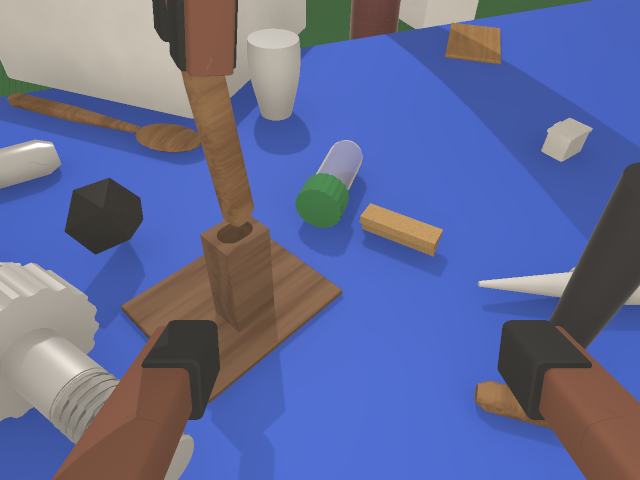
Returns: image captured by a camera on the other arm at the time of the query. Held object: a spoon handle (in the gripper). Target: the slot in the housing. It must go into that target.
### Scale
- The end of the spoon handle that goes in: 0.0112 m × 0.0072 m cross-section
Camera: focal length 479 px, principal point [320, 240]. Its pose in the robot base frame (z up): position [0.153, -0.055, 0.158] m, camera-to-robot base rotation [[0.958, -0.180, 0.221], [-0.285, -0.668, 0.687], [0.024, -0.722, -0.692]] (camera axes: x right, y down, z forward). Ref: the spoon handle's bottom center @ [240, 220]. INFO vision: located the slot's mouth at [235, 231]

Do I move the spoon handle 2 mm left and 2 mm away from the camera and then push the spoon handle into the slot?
Not yet. Tilt the spoon handle's tail end 6 degrees right, pivoting on its bottom. Then make that move, and guide it straight in.
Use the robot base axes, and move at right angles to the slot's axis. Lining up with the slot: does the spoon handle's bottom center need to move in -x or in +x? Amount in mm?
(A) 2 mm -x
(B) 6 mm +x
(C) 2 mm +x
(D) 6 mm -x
A
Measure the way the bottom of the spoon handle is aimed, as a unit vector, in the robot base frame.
[0.10, 0.00, -1.00]
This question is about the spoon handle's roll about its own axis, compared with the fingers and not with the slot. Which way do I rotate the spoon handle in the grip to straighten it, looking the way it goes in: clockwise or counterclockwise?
clockwise
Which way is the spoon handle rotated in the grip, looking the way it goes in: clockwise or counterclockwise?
counterclockwise
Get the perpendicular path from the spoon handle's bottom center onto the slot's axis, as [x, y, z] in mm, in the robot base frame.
[-2.2, 2.6, 0.0]
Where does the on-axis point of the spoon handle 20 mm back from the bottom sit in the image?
[228, 171]
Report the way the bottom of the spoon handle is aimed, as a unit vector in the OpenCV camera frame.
[0.07, 0.70, 0.71]
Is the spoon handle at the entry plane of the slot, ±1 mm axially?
No
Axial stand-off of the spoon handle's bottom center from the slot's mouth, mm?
7 mm
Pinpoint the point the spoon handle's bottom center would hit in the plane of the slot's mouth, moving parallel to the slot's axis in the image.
[242, 235]
